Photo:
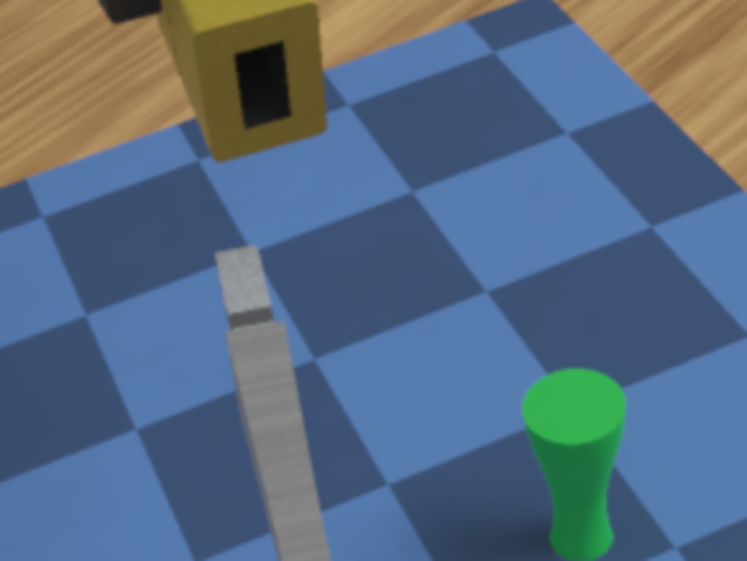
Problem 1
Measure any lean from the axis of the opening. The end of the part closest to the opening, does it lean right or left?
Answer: It leans right.

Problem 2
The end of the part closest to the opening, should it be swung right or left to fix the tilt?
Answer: It should be swung left.

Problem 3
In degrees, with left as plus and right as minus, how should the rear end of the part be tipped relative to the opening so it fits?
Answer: -7°

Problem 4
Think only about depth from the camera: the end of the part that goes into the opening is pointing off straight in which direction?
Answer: Toward the camera

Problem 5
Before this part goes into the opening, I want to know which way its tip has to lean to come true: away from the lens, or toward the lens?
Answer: Away from the lens

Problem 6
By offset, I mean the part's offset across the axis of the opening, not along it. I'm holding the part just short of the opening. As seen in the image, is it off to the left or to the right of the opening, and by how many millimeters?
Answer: To the left, 9.9 mm
